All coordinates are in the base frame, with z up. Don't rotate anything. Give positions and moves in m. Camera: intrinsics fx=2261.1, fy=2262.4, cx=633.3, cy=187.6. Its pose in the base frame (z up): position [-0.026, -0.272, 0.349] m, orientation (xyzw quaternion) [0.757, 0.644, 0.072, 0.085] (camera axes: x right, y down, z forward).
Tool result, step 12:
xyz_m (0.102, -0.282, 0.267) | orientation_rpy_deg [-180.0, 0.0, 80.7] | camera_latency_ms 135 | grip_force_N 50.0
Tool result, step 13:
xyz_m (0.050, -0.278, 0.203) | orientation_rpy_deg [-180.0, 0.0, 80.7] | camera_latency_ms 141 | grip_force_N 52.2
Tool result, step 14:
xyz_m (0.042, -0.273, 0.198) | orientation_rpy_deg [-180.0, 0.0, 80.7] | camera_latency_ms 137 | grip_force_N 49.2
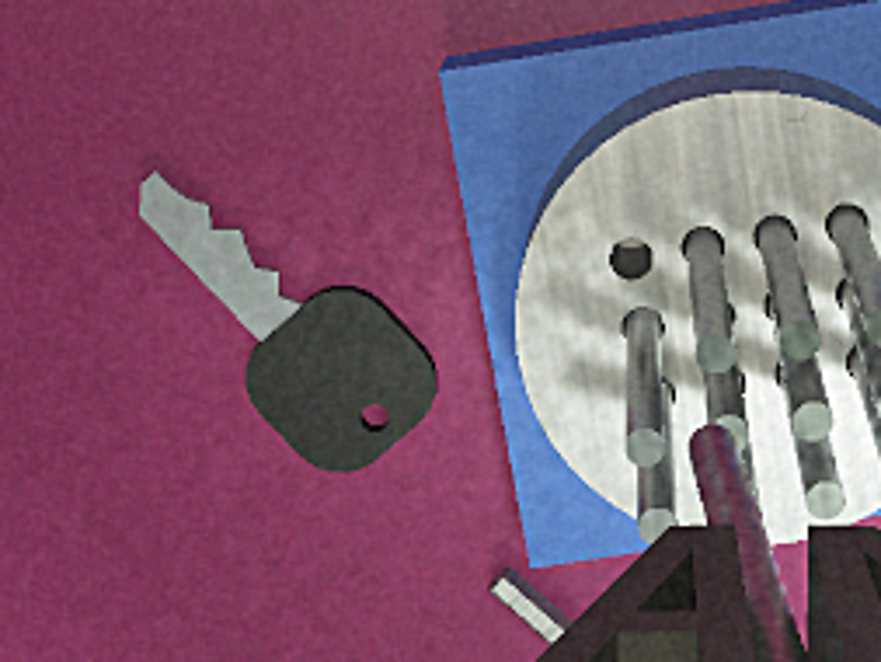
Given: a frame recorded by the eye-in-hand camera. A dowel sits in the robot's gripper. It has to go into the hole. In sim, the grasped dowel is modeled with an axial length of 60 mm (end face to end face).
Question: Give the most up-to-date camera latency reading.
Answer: 137 ms
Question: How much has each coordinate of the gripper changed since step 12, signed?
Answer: (-0.060, 0.009, -0.069)
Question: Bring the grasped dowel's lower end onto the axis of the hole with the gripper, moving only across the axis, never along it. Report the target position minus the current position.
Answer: (0.004, -0.008, 0.000)
